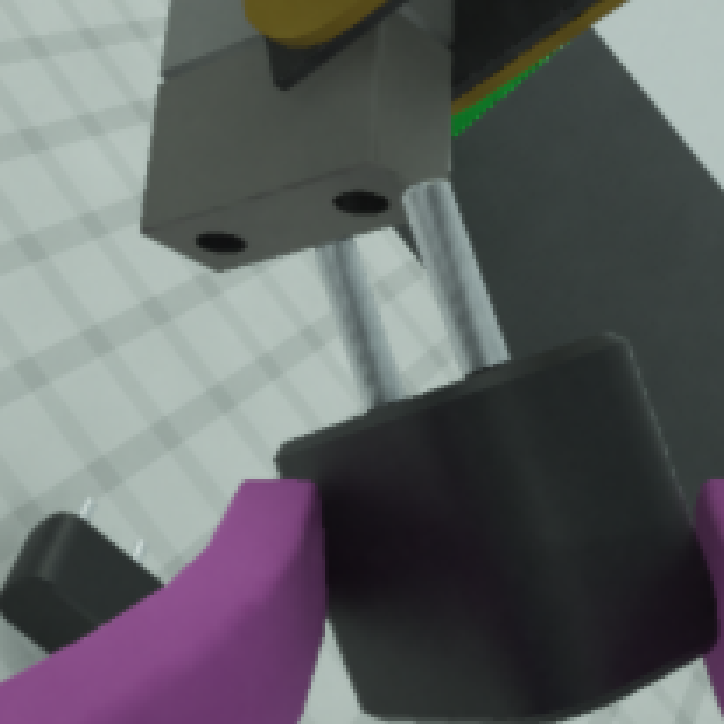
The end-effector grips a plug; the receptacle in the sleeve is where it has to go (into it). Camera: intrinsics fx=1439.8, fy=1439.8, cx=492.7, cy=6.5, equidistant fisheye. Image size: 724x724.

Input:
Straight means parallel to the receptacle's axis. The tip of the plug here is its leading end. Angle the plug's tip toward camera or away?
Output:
away
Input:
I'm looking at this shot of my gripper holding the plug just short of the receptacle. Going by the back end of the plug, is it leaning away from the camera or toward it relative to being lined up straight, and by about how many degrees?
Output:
Away from the camera, 15°
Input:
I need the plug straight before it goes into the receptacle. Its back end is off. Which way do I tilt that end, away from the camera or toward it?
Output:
Toward the camera.
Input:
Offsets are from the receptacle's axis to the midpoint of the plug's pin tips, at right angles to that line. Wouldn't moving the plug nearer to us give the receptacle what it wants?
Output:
No
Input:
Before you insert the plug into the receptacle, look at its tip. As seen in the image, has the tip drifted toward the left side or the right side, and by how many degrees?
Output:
The left side, 21 degrees
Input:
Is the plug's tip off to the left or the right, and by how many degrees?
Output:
The left, 21°
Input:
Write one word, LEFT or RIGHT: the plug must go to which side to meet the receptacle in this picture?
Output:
LEFT
